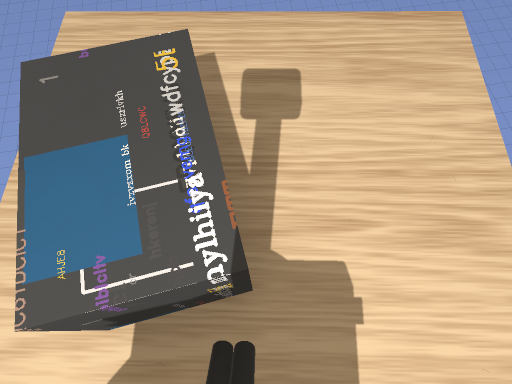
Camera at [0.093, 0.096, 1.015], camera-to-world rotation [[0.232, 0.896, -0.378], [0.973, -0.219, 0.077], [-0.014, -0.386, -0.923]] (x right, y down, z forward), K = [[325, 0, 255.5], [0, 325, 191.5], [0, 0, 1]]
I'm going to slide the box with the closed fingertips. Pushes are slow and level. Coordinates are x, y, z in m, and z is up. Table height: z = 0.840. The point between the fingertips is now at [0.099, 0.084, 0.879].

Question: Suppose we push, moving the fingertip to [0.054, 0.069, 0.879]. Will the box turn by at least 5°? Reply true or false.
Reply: false

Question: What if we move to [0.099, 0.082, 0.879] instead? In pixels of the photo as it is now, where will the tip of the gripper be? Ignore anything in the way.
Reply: [229, 352]

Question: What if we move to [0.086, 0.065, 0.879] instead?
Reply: [178, 327]

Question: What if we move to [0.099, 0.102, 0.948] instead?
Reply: [301, 351]

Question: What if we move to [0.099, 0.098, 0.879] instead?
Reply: [269, 342]
